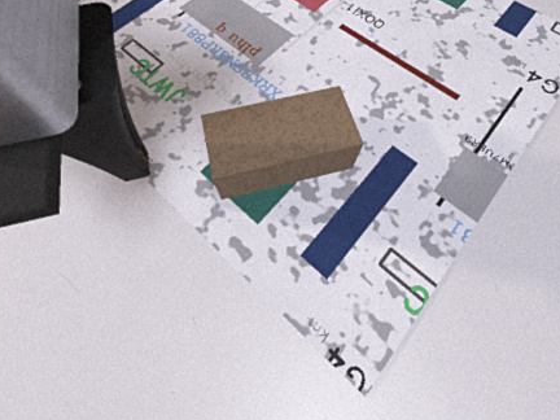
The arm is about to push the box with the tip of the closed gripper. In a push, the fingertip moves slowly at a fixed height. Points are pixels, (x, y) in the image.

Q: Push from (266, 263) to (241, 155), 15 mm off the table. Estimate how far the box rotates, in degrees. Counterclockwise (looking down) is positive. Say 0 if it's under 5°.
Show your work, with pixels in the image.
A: In the image, it goes mostly up.
The center of mass is at (280, 143).
The push's line passes left of the center of mass.
Pushing up, left of the center of mass, turns it clockwise.
Answer: -30
